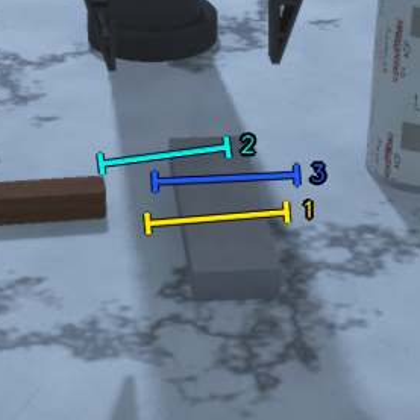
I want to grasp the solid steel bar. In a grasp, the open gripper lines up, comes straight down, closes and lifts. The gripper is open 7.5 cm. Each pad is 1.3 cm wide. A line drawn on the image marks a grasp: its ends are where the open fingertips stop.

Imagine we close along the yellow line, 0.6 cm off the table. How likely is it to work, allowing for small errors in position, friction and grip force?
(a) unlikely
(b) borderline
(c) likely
c
